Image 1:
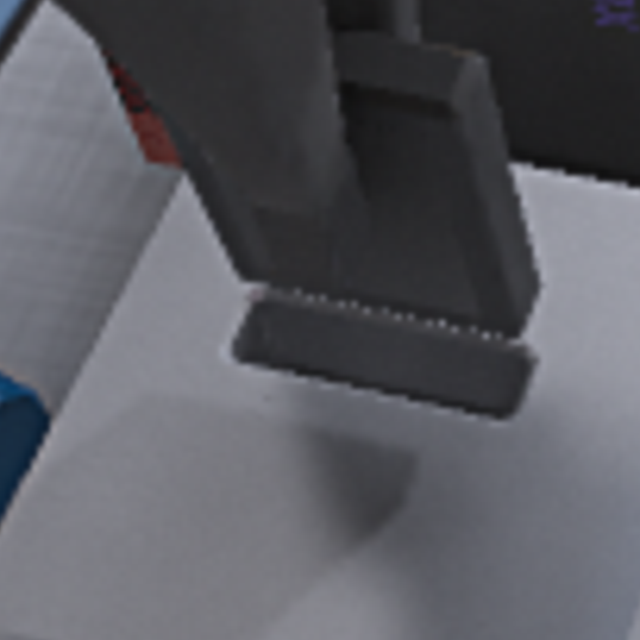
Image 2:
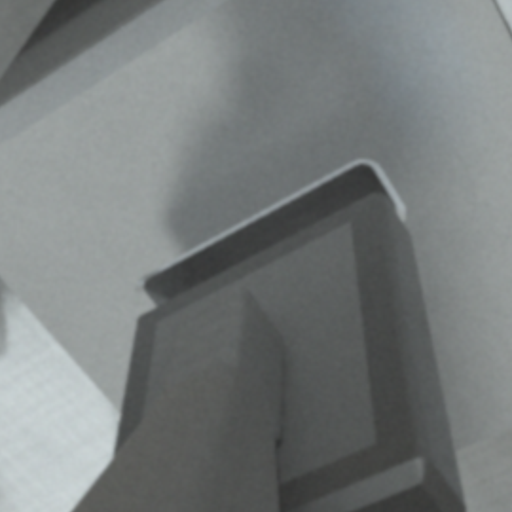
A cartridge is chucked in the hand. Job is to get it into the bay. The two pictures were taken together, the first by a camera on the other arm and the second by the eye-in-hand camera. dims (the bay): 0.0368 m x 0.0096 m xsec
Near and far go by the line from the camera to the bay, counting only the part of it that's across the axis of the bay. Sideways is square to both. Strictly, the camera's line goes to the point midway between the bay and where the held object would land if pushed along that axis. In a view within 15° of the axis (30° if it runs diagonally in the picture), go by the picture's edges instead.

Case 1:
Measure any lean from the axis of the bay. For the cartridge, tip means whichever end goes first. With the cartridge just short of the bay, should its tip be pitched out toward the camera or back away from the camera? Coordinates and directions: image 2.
Back away from the camera
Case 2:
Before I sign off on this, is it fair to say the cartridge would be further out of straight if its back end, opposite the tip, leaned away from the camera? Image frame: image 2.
Yes
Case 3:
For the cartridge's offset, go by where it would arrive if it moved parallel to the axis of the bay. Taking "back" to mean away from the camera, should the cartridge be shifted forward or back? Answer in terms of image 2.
back
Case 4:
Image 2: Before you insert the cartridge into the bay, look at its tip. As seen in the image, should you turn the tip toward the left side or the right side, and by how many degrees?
The right side, 2 degrees
